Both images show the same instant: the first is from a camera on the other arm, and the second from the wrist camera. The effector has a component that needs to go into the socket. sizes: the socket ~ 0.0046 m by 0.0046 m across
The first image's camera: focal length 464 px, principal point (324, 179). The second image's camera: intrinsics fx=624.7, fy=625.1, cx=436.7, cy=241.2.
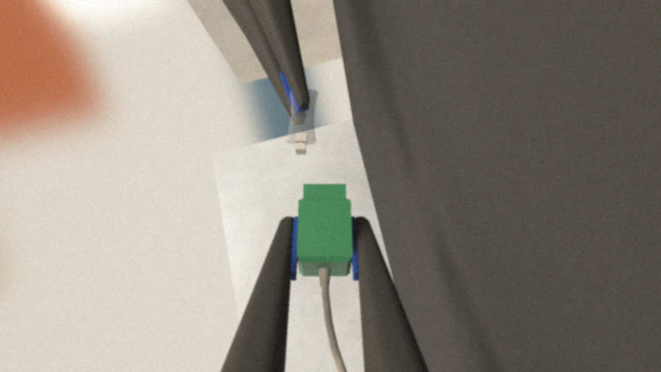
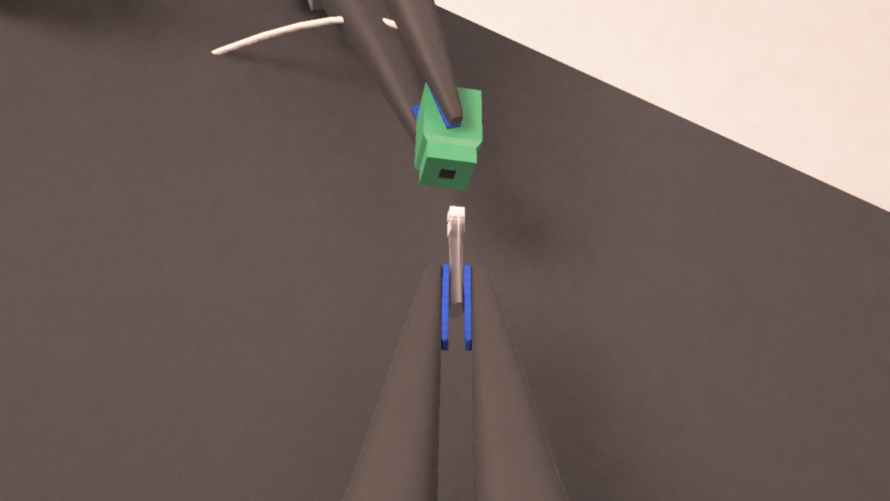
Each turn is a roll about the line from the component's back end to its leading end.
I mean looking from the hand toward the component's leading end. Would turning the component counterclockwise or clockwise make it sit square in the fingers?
Counterclockwise
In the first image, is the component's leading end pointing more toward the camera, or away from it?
Toward
